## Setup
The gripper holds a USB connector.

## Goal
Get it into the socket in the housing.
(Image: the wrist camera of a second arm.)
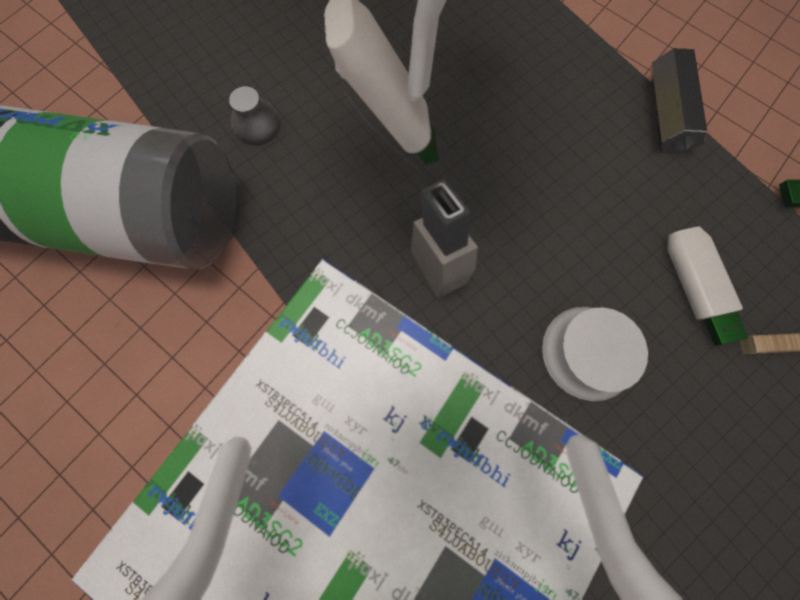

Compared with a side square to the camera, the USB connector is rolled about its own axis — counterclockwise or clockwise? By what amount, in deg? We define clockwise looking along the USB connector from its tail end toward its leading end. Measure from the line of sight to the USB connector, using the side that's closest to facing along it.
clockwise, 23°
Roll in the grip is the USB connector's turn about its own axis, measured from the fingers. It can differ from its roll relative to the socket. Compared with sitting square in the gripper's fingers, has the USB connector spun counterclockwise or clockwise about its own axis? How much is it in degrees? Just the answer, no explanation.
counterclockwise, 31°
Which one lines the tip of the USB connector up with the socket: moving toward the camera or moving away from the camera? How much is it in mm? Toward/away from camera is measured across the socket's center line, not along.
toward, 14 mm
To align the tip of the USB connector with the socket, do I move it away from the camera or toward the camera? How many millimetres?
toward, 14 mm
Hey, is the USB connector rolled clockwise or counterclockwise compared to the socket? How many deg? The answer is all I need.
clockwise, 25°
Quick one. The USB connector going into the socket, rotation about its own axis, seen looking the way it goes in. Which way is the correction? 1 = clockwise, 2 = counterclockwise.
2
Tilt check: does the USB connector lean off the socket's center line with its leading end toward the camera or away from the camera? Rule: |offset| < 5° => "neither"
away
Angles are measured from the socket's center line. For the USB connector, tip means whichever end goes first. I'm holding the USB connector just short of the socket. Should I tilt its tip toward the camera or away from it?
Toward the camera.
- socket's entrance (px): (444, 200)
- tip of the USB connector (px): (430, 147)
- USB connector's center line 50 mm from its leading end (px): (342, 24)
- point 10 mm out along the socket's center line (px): (444, 178)
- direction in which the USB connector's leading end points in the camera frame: [0.44, 0.19, 0.88]
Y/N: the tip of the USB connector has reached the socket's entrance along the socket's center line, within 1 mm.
no
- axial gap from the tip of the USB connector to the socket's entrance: 9 mm
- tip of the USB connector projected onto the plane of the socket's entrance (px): (431, 168)
